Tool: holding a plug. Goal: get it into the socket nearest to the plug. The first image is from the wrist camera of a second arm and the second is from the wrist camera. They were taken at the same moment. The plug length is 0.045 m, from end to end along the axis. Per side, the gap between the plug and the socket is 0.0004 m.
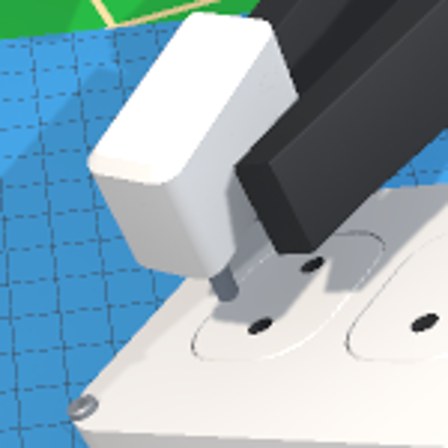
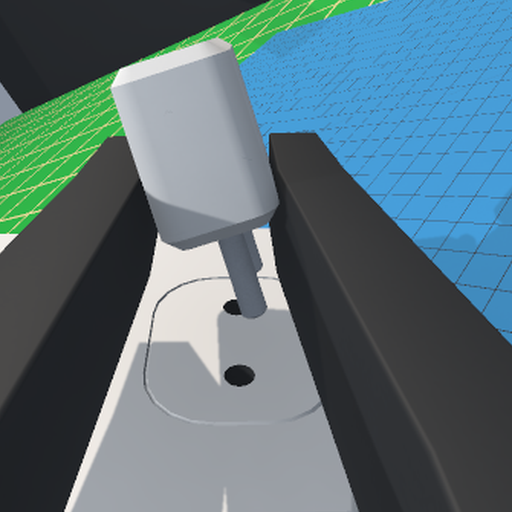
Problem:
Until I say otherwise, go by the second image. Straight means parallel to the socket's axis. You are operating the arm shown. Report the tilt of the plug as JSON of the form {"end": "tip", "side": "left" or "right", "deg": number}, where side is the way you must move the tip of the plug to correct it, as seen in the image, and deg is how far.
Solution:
{"end": "tip", "side": "left", "deg": 17}
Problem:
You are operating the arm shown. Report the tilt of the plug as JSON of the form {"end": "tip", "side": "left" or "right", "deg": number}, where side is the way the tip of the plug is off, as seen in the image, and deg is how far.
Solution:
{"end": "tip", "side": "right", "deg": 17}
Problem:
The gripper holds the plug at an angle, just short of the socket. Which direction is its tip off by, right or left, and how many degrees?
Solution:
Right, 17 degrees
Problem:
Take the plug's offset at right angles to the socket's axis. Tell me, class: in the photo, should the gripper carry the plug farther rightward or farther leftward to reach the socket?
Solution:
It should carry it farther leftward.
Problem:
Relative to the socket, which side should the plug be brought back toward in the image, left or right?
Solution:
Left
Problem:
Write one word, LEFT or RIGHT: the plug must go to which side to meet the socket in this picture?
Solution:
LEFT
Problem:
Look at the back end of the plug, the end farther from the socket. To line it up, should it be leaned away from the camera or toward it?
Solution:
Toward it
